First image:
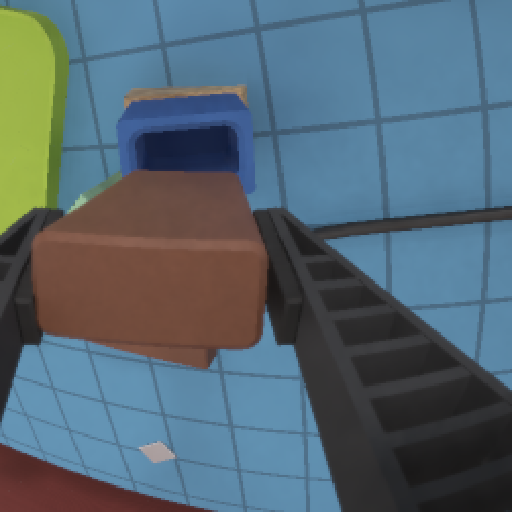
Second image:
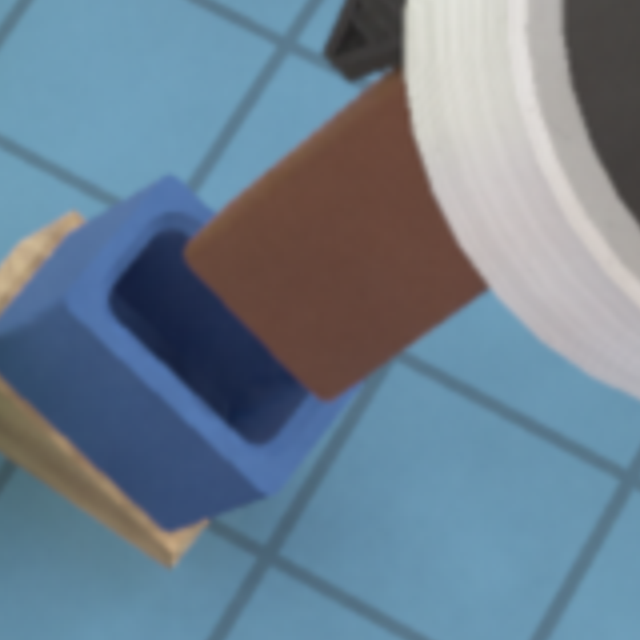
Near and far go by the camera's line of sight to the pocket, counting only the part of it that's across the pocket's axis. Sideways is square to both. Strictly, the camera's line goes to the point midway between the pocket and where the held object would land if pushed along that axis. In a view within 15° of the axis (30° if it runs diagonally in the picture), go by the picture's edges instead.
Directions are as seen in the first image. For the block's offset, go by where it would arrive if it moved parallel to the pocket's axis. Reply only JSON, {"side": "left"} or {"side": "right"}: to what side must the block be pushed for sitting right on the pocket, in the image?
{"side": "right"}
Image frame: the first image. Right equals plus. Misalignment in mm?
-1.4 mm
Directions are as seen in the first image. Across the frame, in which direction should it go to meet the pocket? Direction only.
right
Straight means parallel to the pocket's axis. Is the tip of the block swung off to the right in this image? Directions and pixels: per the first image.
Yes.
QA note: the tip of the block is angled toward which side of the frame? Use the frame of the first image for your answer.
Right
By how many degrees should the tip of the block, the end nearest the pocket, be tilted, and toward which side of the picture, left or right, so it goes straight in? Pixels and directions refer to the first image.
3.6° to the left
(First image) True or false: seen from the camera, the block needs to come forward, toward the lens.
True
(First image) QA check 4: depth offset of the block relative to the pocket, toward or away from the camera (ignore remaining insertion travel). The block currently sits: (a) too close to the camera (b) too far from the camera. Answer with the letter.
b
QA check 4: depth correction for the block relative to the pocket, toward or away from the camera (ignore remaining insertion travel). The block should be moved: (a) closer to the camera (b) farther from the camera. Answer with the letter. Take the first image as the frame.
a
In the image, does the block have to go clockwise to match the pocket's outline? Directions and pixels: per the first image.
No.
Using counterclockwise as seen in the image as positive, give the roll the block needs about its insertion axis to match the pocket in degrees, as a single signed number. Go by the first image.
5.5
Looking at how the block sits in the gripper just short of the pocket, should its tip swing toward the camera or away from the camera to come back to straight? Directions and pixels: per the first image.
Its tip should swing 11.2° toward the camera.
